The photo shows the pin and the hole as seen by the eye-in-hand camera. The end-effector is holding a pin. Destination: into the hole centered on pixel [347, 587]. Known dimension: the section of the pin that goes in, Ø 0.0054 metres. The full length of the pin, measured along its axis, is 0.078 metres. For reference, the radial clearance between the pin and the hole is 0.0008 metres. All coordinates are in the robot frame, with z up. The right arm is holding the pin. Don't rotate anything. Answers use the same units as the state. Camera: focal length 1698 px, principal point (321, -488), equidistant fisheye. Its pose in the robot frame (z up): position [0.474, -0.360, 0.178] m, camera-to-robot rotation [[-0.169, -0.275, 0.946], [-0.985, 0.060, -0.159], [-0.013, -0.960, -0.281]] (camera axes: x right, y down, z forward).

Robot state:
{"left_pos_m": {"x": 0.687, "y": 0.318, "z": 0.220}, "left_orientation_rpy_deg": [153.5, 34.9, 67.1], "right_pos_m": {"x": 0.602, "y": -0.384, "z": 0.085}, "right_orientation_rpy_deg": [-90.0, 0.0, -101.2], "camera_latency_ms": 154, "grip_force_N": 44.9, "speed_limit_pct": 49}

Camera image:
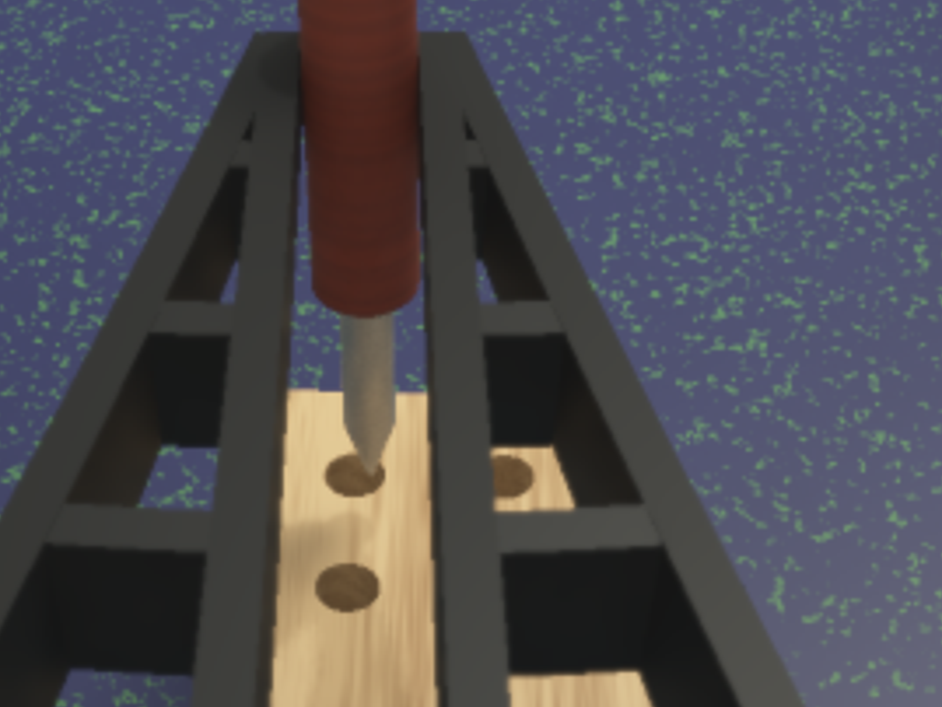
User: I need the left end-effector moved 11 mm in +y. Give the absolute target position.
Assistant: {"x": 0.687, "y": 0.329, "z": 0.220}
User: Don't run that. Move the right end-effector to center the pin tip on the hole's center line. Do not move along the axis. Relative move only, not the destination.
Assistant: {"x": -0.011, "y": 0.005, "z": 0.000}
